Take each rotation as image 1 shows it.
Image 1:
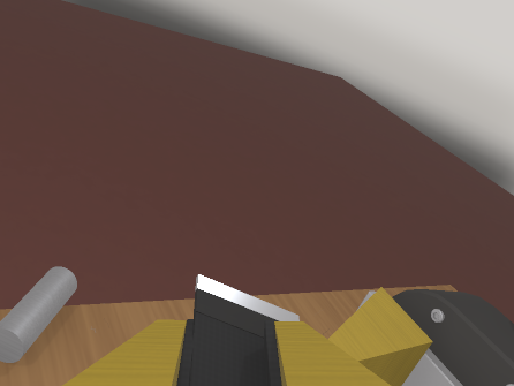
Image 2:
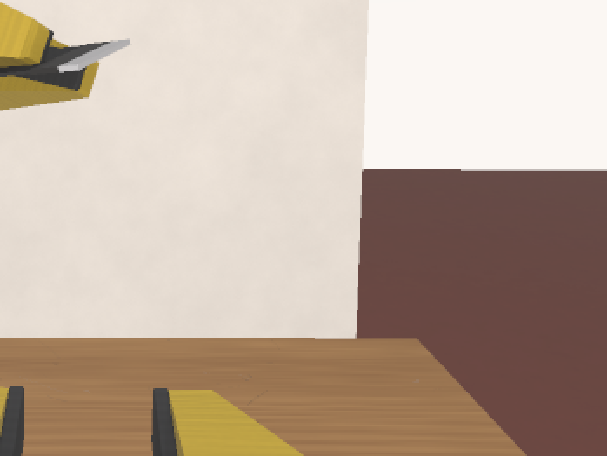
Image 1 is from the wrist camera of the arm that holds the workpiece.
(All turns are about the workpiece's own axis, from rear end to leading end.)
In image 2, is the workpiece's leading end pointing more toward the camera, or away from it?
Toward

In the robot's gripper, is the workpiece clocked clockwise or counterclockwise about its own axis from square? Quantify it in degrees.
29.0 degrees clockwise

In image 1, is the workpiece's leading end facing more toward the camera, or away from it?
Away

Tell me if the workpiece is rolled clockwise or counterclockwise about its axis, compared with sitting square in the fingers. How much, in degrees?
29.0 degrees clockwise
